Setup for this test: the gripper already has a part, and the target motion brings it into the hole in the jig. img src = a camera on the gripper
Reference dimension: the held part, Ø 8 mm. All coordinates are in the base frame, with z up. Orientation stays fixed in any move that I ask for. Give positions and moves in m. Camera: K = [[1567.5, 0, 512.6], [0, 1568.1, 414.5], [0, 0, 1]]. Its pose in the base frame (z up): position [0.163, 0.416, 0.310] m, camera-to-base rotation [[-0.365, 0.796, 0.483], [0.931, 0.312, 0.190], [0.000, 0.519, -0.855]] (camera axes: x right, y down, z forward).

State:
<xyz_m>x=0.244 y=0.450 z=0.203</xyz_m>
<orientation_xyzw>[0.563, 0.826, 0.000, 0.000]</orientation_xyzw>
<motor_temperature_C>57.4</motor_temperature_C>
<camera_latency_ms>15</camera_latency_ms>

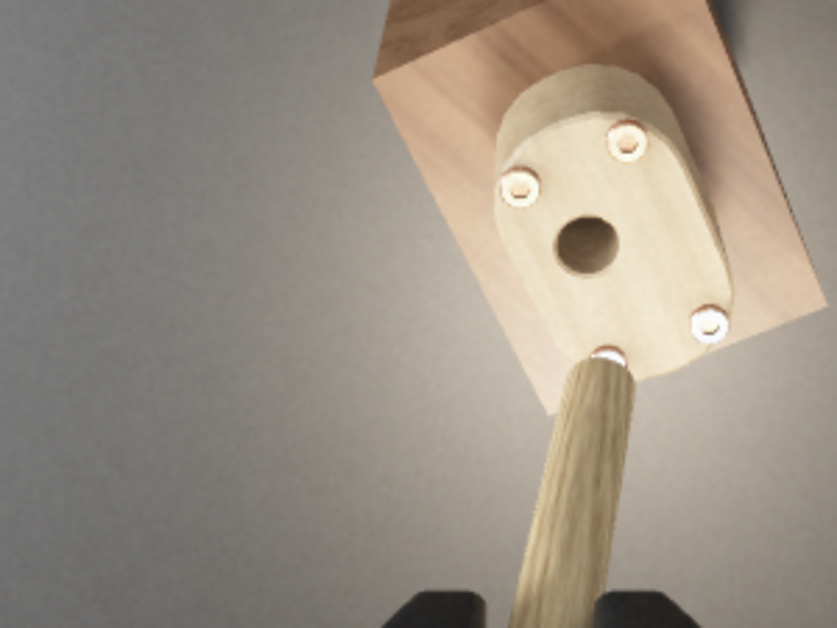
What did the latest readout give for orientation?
[0.563, 0.826, 0.000, 0.000]

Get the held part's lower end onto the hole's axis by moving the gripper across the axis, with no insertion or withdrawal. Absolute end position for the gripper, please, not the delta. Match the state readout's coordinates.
x=0.243 y=0.450 z=0.203

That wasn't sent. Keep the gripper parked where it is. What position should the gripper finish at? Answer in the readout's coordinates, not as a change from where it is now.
x=0.244 y=0.450 z=0.203
